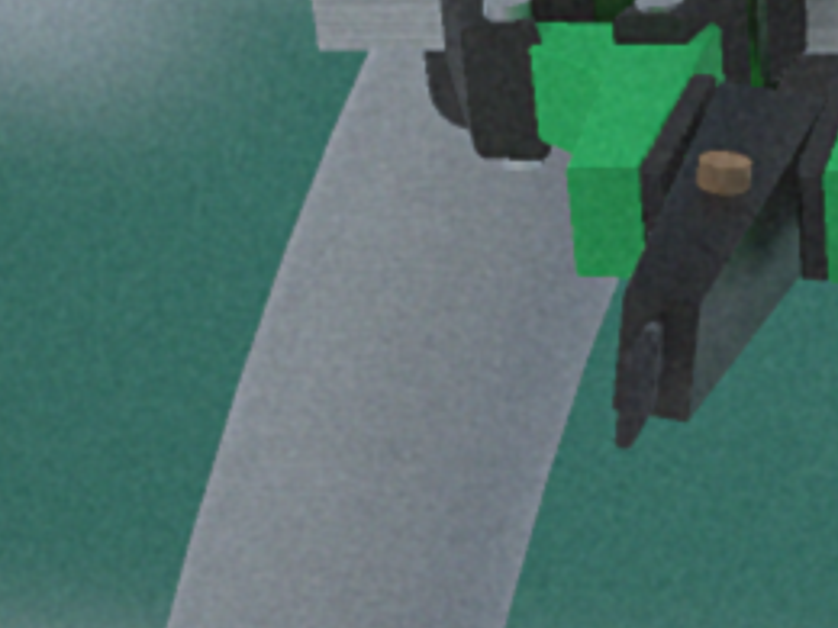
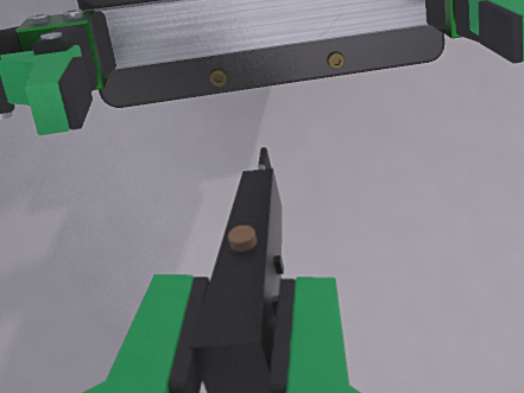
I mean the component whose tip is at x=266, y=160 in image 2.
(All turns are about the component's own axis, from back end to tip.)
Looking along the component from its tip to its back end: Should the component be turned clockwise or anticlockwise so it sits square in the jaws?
Anticlockwise

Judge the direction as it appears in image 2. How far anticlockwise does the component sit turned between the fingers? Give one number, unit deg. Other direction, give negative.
+9

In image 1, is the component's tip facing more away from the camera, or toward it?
Toward
